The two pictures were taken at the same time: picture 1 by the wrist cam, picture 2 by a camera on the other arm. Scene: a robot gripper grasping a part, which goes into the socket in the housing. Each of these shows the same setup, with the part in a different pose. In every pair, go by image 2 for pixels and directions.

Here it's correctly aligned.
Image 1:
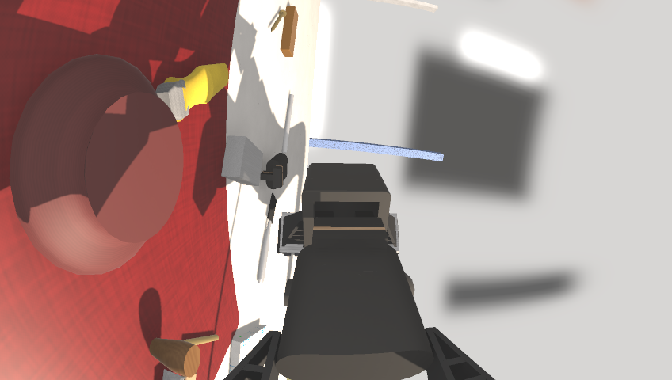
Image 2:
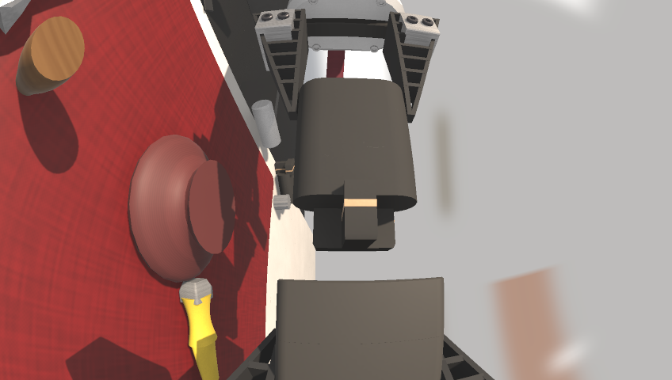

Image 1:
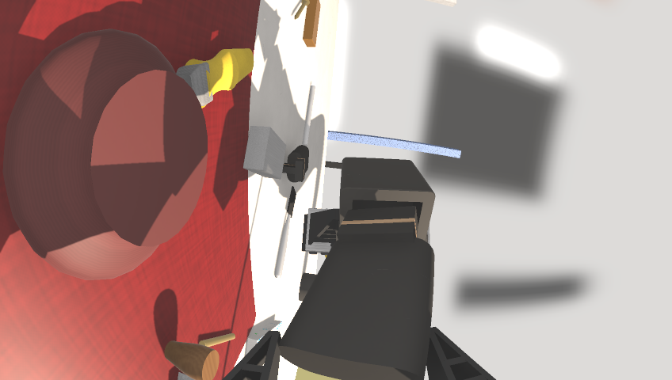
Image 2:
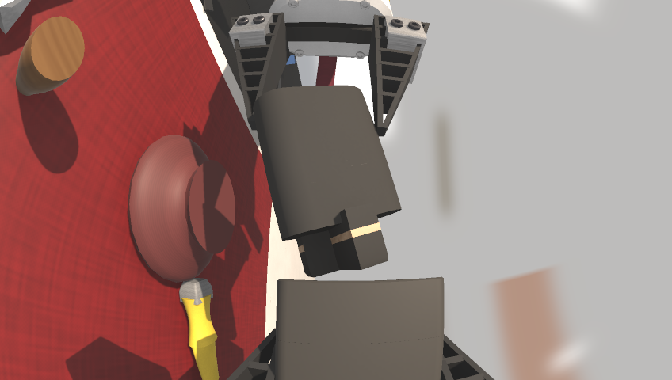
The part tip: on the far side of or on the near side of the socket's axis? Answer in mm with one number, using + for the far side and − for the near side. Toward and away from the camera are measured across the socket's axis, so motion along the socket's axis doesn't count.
2.0

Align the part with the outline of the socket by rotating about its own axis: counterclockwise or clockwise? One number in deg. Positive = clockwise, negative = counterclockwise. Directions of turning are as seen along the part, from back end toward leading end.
16.2
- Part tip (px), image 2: [356, 266]
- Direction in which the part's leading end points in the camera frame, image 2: [0.25, 0.94, -0.22]

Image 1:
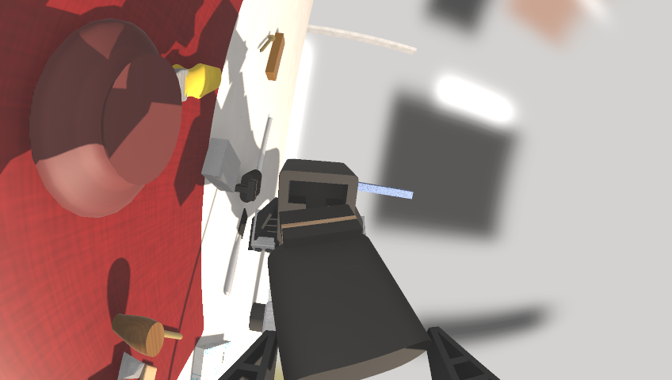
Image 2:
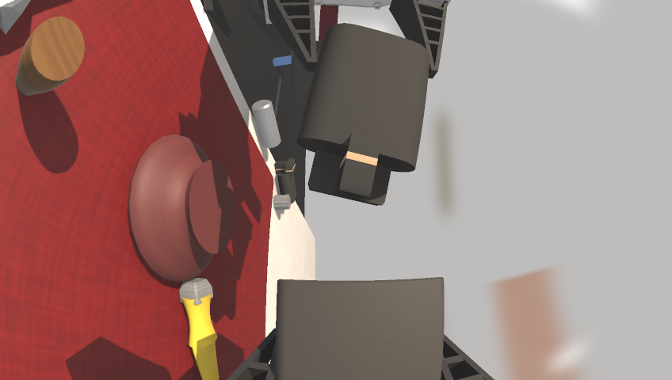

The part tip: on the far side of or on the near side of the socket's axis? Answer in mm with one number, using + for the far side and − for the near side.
-0.9

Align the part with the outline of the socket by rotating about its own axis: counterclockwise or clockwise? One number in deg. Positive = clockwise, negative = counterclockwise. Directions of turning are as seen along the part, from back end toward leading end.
5.6
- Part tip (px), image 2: [347, 196]
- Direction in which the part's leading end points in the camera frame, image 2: [-0.22, 0.97, -0.07]

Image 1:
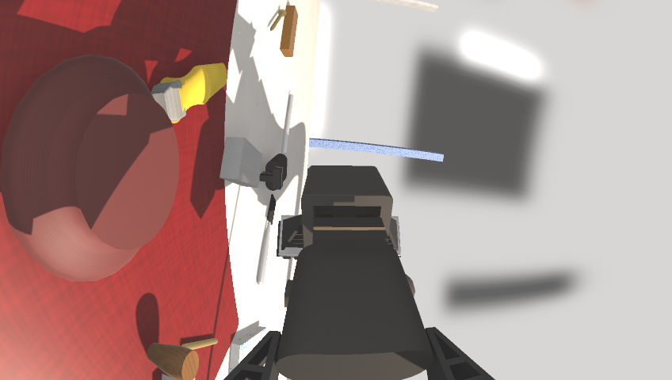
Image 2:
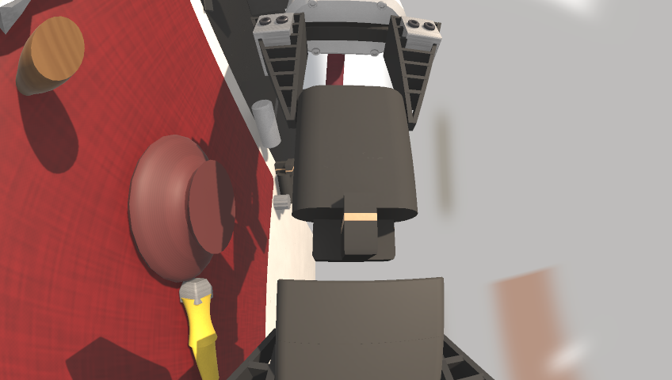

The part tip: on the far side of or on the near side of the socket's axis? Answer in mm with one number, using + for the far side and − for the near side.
0.1

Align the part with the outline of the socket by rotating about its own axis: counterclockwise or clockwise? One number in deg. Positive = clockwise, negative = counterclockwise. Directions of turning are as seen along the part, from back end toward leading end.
0.0
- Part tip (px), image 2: [355, 258]
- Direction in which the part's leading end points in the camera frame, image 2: [-0.02, 0.94, -0.34]

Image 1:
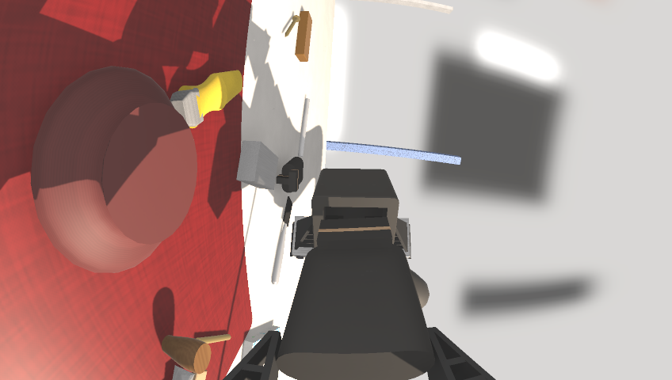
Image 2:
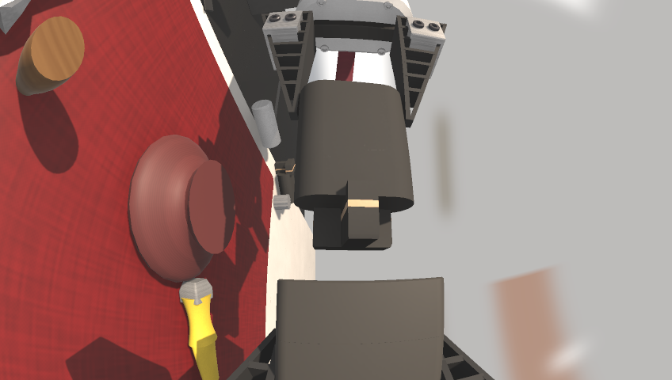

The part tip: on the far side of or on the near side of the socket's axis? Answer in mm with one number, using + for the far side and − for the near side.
2.5

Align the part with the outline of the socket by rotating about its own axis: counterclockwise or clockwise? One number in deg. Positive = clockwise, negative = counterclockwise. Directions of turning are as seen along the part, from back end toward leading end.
4.0
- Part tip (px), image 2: [355, 245]
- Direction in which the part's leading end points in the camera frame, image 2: [-0.02, 0.94, -0.34]

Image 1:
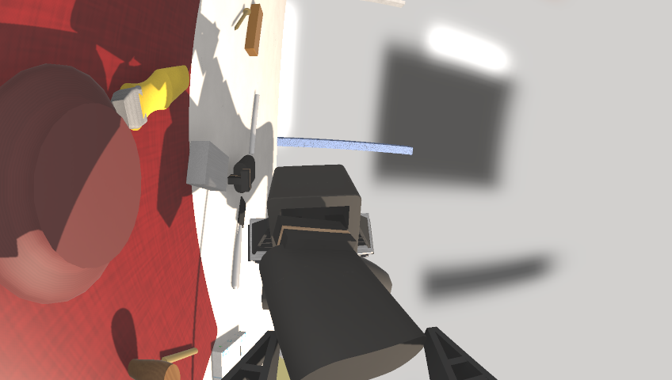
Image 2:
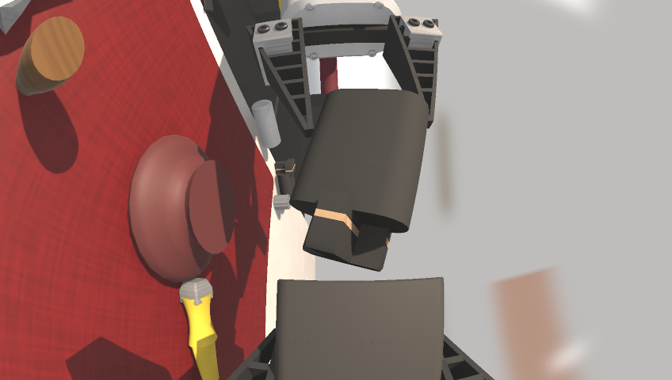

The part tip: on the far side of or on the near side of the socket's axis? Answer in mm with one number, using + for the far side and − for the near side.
0.7

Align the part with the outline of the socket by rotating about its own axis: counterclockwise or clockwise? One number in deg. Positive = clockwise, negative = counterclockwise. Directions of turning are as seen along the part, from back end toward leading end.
-18.3
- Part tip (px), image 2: [334, 257]
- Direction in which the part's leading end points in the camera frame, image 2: [-0.29, 0.91, -0.30]
